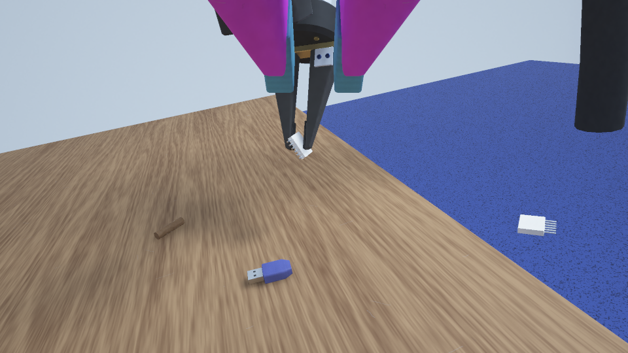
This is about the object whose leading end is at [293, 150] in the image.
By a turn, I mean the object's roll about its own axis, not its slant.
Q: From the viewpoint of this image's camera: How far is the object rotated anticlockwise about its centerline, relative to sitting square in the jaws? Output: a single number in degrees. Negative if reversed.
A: +29
